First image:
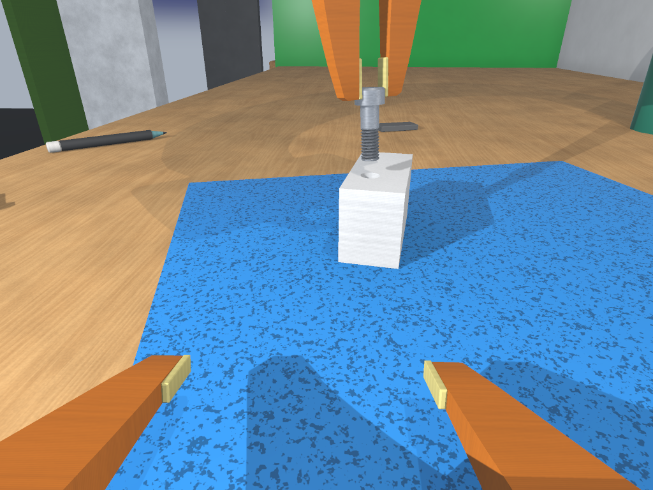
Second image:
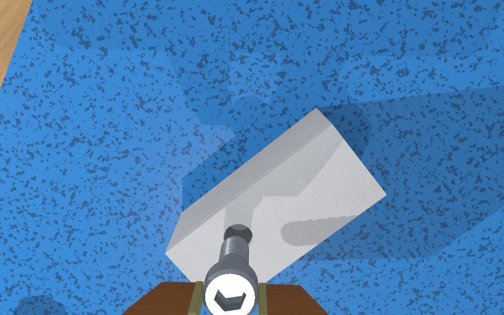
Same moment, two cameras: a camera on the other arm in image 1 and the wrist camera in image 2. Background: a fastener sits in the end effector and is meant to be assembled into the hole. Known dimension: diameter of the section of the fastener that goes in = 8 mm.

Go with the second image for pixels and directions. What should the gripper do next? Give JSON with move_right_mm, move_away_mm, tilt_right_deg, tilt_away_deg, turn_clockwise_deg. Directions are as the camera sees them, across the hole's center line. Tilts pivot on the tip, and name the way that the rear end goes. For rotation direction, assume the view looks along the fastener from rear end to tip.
{"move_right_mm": 0.7, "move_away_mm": -0.1, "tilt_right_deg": 0, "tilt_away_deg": 5, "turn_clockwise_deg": 0}
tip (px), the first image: [370, 159]
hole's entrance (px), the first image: [370, 175]
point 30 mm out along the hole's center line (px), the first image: [373, 104]
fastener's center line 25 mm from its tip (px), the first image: [369, 98]
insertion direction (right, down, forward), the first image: [0.00, 0.89, 0.45]
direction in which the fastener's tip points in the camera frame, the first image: [0.05, 0.92, 0.39]
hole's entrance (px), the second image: [238, 237]
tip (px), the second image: [235, 248]
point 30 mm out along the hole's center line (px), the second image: [234, 291]
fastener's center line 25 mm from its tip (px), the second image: [230, 288]
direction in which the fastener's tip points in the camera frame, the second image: [0.00, -0.17, 0.99]
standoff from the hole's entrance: 7.3 mm
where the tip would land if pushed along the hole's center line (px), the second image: [236, 237]
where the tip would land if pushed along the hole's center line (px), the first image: [369, 175]
